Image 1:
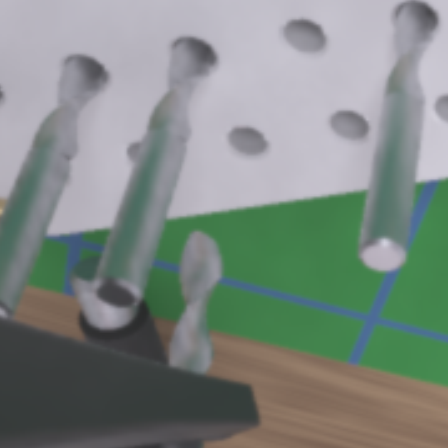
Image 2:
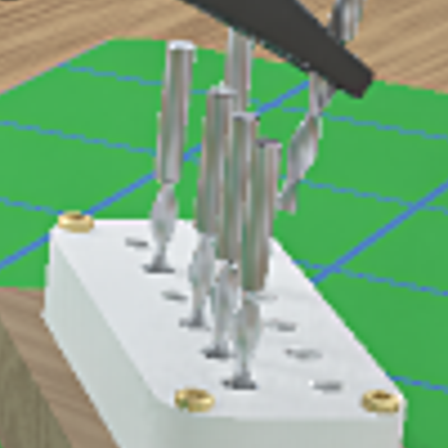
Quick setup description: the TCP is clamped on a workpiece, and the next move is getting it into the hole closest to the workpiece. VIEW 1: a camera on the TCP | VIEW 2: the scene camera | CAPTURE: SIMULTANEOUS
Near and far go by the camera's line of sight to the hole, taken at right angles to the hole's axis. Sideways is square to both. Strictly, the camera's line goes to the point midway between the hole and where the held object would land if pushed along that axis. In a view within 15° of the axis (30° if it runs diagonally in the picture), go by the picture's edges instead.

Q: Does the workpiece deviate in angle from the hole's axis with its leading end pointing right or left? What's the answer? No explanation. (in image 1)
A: Left
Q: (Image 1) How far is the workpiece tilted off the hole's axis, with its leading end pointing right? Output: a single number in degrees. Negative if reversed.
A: -7
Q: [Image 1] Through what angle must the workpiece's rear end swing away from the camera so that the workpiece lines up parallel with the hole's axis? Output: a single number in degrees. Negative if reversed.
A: -9
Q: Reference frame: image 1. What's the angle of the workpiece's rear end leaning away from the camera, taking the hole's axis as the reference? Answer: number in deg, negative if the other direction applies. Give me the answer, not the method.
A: 9
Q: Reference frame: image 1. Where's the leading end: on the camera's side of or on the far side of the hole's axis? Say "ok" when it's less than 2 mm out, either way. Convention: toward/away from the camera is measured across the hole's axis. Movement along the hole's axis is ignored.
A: ok
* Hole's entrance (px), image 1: [246, 143]
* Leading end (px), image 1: [204, 241]
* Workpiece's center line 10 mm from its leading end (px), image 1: [196, 308]
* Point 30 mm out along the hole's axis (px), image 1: [204, 304]
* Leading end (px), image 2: [283, 209]
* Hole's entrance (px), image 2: [281, 325]
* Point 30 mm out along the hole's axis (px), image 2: [301, 157]
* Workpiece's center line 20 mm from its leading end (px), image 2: [319, 98]
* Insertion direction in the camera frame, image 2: [-0.05, 0.93, 0.37]
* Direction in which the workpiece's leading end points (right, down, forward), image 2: [-0.25, 0.91, 0.34]
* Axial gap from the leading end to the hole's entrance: 21.1 mm
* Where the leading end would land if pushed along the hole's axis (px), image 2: [269, 326]
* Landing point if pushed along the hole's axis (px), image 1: [234, 131]
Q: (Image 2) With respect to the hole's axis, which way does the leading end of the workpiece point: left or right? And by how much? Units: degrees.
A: 11 degrees left
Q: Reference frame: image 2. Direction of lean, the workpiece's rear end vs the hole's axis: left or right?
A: Right
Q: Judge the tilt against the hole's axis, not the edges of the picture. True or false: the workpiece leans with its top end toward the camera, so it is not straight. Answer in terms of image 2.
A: False
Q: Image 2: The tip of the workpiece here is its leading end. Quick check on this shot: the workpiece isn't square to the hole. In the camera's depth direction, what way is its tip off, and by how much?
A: Toward the camera, 3°
